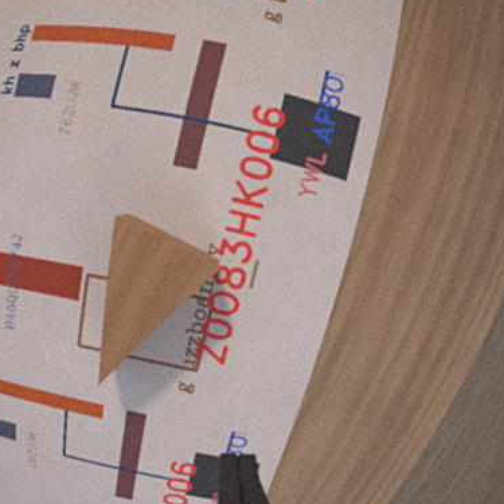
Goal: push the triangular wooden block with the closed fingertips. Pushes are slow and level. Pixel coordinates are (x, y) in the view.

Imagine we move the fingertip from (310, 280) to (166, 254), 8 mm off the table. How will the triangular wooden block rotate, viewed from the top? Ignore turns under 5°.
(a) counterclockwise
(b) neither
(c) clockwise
a
